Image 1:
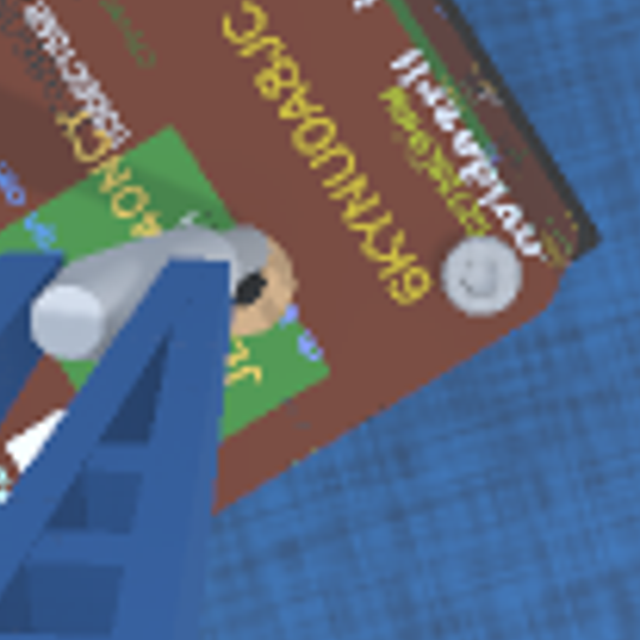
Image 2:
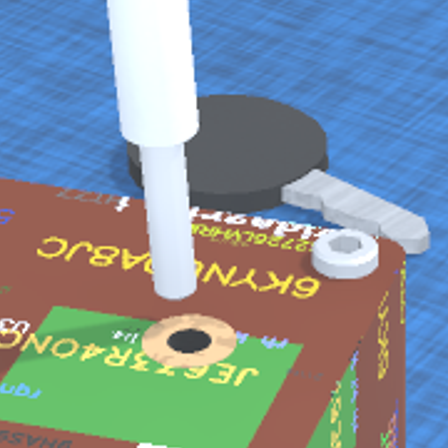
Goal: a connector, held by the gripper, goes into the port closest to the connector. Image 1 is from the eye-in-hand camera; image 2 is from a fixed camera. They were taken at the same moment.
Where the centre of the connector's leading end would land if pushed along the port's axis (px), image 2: (177,322)
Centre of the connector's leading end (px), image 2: (176,292)
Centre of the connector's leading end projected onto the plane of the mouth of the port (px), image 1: (255,244)

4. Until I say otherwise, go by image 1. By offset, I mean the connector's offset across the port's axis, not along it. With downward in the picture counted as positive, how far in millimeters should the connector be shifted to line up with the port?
+3 mm

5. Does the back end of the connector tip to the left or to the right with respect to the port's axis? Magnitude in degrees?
Left, 2°

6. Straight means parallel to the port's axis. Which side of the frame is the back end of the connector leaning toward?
Left

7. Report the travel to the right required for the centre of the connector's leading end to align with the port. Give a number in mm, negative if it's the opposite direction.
-1

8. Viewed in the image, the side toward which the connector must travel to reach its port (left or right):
Left
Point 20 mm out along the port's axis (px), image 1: (188,316)
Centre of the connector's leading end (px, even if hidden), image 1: (247,249)
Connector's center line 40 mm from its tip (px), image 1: (106,306)
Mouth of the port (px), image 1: (241,282)
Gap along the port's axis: 3 mm

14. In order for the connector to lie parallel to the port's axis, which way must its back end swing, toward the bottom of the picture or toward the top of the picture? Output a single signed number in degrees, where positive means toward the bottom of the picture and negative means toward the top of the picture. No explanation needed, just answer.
1

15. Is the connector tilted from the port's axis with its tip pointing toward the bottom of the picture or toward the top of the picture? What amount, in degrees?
Down, 1°
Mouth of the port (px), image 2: (189,341)

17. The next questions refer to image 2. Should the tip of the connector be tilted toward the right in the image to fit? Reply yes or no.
no

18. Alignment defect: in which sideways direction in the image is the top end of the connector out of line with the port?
Left

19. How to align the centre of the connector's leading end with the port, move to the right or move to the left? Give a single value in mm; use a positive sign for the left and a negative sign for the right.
-1

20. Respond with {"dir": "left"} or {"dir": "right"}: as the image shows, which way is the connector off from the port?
{"dir": "left"}
